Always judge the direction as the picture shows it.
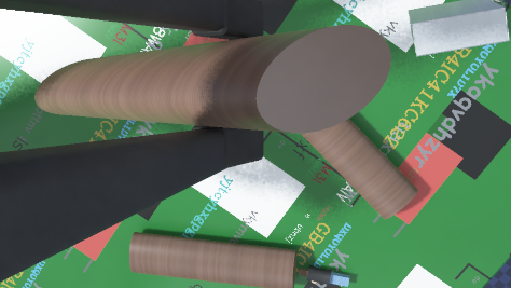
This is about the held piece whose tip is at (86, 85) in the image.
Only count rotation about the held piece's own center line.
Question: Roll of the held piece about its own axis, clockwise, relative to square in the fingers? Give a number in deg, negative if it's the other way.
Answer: -18
